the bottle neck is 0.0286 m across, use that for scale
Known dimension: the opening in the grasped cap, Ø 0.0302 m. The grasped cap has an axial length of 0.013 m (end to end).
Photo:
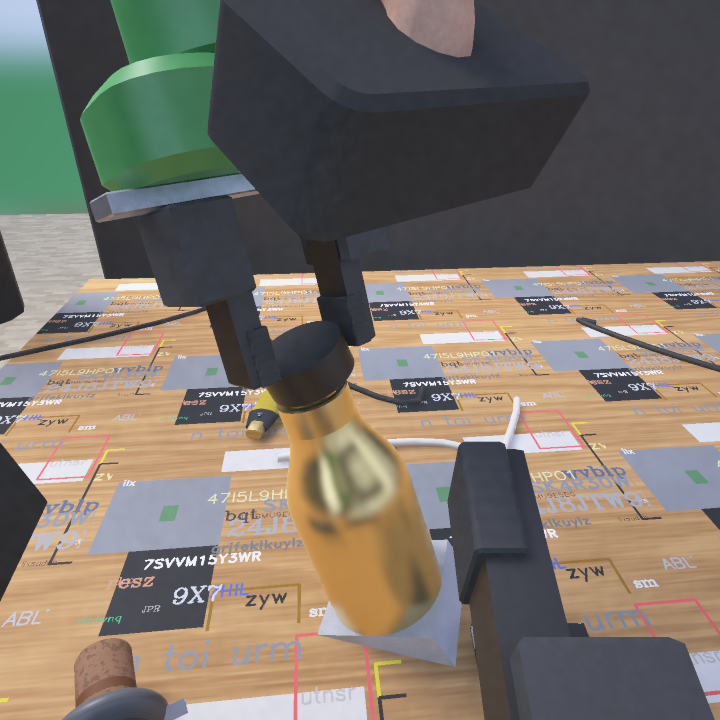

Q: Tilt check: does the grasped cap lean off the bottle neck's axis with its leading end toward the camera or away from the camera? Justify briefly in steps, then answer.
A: If it were straight, the grasped cap would be seen about 66° from end-on
It's seen about 59° from end-on
Its rear end leans 66 - 59 = 7° toward the camera, so its leading end points away from the camera
So: Away
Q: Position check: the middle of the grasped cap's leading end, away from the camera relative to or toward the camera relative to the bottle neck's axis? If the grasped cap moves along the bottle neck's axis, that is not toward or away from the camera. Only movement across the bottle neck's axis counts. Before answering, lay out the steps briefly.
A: Leading end at [312, 376], bottle neck at [310, 391]
Gap along the axis ≈ 7.4 mm
Pushed straight on, it lands at [319, 393]
Its miss has a component of 5.1 px toward the camera
Scale that way ≈ 1.13 px/mm
Offset = 5.1 / 1.13 = 4.5 mm
So: Toward
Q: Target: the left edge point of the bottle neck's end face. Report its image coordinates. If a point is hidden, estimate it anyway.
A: [276, 404]
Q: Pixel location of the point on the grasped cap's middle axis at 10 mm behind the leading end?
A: [301, 355]
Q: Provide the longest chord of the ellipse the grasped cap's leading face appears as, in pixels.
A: 91 px
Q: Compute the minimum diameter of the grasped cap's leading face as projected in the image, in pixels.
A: 46 px
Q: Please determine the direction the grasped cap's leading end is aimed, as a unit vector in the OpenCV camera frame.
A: [0.35, 0.78, 0.52]
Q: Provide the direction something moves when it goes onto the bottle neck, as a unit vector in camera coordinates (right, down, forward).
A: [0.29, 0.87, 0.40]
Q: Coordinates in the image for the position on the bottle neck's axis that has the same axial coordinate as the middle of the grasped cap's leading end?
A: [304, 374]
